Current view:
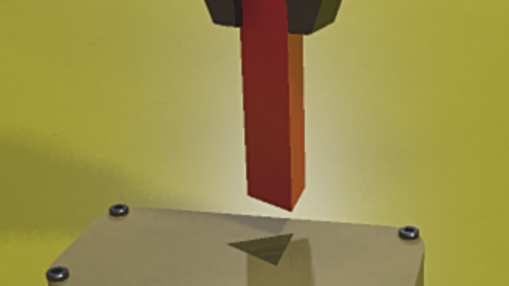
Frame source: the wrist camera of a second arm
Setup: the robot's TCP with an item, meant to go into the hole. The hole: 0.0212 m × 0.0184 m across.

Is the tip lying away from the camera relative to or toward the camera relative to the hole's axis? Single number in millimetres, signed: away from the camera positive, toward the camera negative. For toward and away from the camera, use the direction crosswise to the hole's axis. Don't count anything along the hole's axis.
+14.0
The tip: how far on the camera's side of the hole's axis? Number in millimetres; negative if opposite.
-14.0
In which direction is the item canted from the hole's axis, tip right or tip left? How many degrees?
Left, 0.5°
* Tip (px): x=281, y=199
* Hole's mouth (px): x=265, y=247
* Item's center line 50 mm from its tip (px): x=277, y=38
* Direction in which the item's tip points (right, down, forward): [0.01, 0.92, 0.40]
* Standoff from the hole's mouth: 8.6 mm
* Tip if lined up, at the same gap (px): x=264, y=220
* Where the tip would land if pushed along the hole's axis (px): x=282, y=225
